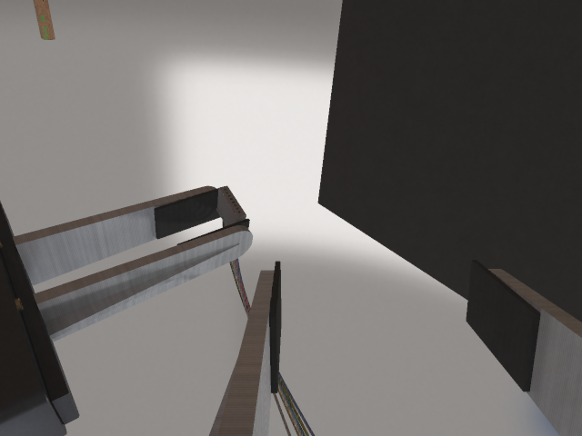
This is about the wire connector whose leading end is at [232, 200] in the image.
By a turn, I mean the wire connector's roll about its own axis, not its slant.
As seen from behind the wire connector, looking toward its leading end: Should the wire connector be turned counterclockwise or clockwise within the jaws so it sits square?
clockwise
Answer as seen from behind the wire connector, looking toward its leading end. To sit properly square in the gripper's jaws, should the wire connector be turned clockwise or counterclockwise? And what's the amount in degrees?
clockwise, 5°
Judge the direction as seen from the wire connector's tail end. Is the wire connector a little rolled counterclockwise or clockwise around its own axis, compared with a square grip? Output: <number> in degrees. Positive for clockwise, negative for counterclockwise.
-5
